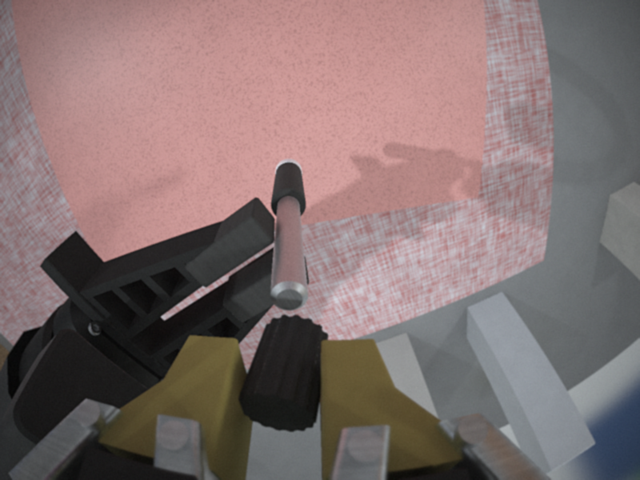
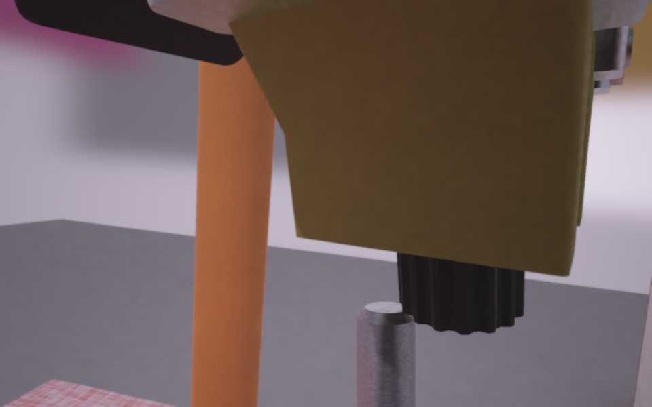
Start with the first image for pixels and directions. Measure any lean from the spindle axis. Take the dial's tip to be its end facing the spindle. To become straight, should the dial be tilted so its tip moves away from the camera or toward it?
It should be tilted so its tip moves away from the camera.
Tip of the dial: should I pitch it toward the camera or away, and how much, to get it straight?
Away, 2.7°
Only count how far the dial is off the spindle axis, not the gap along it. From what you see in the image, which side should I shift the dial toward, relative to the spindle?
The left
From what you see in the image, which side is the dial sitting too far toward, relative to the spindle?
The right
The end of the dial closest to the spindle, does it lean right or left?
It leans right.
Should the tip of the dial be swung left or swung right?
It should be swung left.
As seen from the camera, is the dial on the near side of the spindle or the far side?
far
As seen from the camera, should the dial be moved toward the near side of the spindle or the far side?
near
